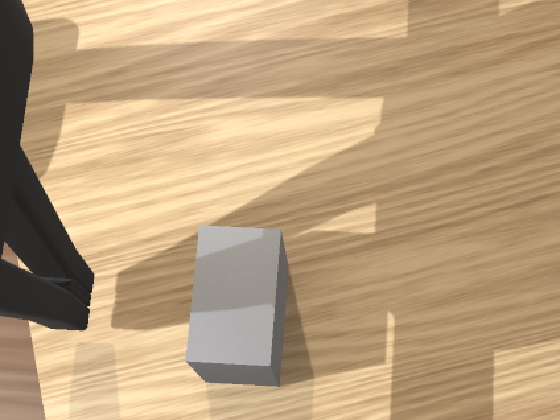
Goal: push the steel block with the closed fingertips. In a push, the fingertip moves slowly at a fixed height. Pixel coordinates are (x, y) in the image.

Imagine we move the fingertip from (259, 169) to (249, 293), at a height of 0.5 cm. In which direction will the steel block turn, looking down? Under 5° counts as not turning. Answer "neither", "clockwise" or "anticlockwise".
neither
